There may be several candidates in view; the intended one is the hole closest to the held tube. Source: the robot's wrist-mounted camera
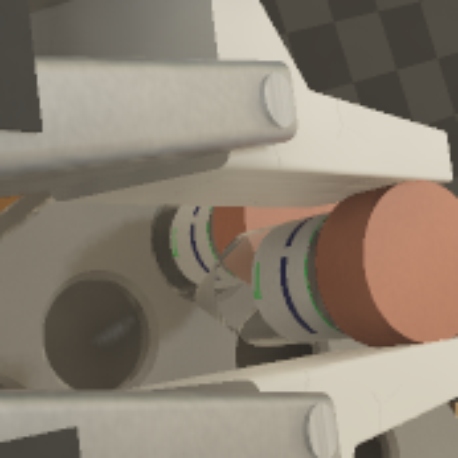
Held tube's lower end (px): (206, 296)
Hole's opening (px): (101, 335)
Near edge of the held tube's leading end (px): (194, 298)
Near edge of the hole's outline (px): (47, 344)
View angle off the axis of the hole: 28°
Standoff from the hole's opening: 23.5 mm
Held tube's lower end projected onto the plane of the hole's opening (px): (118, 312)
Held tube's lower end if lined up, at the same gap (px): (189, 322)
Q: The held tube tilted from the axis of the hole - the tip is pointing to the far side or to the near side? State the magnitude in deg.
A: 0°
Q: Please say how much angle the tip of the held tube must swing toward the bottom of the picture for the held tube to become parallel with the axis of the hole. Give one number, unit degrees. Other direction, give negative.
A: 0
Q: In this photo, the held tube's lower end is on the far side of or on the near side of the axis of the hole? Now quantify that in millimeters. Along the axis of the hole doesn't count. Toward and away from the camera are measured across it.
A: Far side, 3.2 mm
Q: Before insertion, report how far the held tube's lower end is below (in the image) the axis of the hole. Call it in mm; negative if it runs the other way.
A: -2.9
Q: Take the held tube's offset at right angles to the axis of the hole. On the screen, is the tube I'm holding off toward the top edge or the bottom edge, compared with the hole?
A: top
